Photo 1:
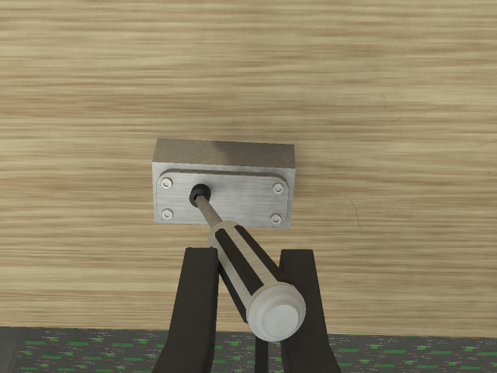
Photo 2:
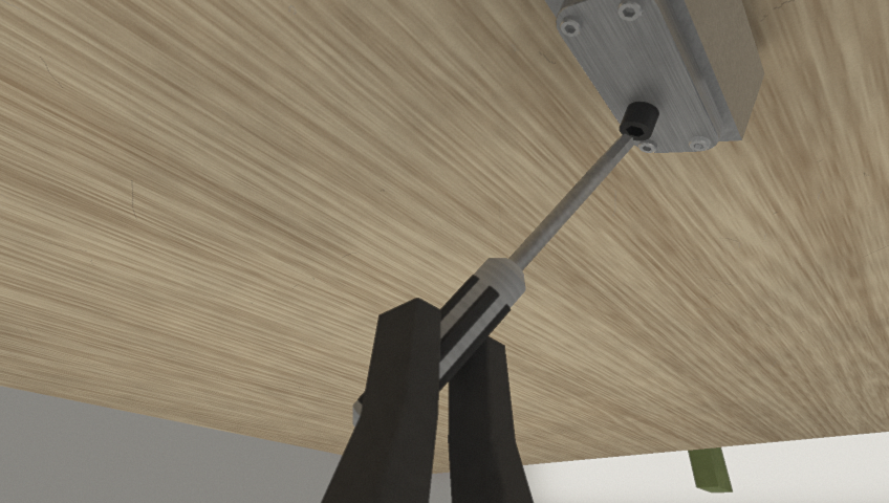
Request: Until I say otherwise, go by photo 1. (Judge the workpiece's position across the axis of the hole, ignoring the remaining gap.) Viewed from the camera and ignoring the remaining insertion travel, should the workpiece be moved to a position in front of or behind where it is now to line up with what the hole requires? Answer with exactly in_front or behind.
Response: behind
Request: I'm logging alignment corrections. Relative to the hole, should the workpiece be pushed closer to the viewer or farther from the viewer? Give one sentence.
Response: It should be pushed farther from the viewer.
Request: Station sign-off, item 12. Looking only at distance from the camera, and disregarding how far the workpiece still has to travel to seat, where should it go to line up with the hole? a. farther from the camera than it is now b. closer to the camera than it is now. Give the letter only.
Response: a
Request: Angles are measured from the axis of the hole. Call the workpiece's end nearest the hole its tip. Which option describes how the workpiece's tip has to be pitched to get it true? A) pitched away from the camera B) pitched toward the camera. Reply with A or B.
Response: B
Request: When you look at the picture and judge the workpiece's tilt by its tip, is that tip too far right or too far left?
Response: The tip is too far left.
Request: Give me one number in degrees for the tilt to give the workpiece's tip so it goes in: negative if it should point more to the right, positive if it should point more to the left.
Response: -12°
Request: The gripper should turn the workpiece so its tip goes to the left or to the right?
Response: So the tip goes to the right.
